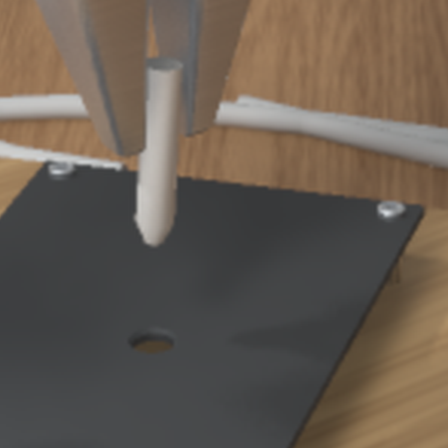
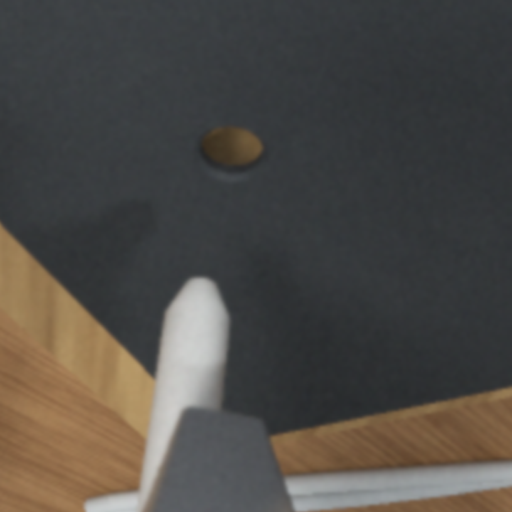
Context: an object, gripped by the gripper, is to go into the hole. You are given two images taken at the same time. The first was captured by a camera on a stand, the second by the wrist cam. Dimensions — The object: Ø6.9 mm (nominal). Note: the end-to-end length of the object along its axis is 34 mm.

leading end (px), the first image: [154, 240]
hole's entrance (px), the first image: [153, 340]
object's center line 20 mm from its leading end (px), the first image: [159, 138]
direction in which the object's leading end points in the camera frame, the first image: [-0.04, 0.86, 0.50]
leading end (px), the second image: [201, 286]
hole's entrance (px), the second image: [231, 155]
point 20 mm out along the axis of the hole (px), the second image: [220, 278]
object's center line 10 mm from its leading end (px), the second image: [191, 367]
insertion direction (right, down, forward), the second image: [0.01, -0.78, 0.62]
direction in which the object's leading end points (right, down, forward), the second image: [0.05, -0.83, 0.55]
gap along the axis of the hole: 22 mm
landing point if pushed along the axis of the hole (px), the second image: [215, 150]
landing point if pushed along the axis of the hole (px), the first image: [158, 345]
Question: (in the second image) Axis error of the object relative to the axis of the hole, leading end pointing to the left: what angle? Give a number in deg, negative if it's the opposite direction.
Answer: -1
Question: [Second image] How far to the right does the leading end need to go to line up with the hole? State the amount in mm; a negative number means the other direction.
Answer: 2
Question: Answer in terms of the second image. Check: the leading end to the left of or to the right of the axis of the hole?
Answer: left
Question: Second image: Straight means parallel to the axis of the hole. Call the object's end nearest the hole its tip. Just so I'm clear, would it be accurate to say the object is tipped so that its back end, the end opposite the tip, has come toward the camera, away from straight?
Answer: No
